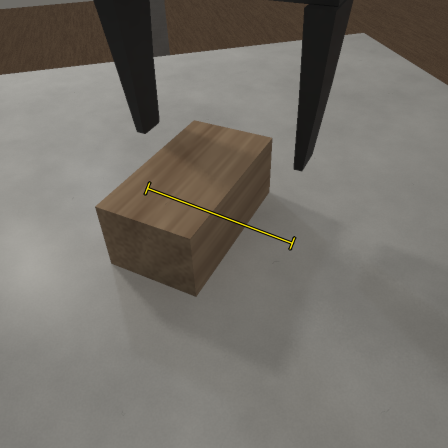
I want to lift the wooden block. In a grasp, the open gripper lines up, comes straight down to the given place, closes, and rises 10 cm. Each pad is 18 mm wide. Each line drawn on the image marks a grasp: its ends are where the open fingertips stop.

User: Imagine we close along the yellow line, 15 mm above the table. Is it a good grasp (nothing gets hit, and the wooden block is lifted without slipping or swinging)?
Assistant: Yes.
